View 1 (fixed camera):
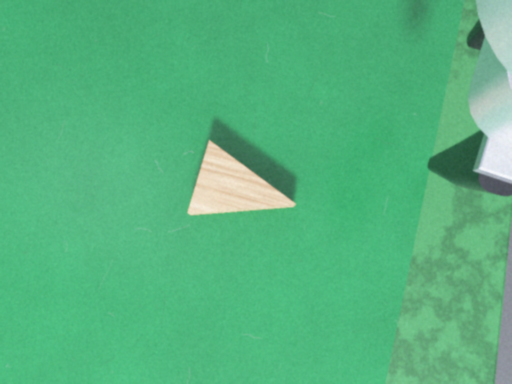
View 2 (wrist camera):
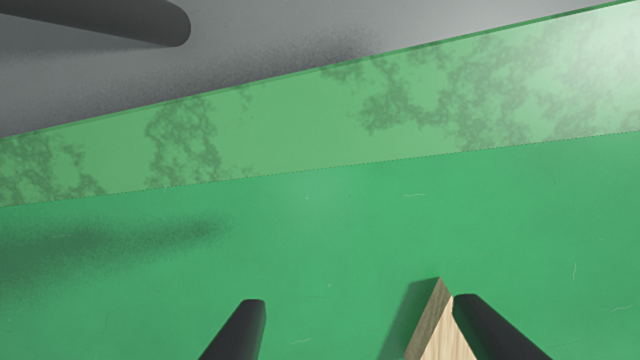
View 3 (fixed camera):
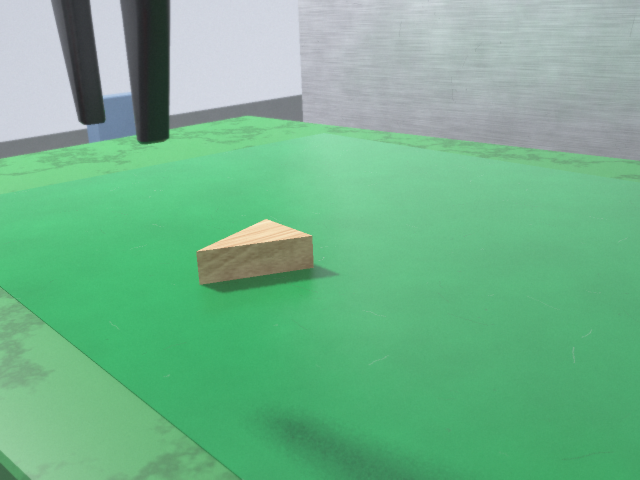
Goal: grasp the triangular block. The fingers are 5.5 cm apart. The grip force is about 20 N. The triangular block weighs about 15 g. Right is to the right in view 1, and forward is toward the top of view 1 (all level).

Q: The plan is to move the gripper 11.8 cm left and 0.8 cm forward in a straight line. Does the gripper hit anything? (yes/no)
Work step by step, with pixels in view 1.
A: Path of the gripper's tip: (457, 103) to (204, 86)
Height above the table: 9.5 cm to 9.5 cm
Nothing is in the way.
Answer: no
